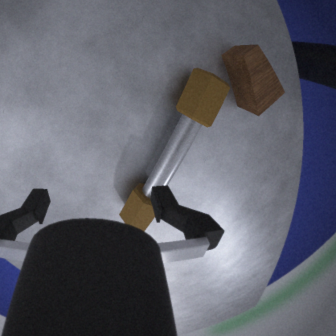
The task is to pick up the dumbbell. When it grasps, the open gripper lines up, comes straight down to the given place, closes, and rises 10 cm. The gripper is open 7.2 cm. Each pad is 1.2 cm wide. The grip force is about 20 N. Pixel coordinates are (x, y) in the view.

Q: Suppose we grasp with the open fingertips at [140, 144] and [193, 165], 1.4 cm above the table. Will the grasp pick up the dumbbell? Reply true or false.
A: true
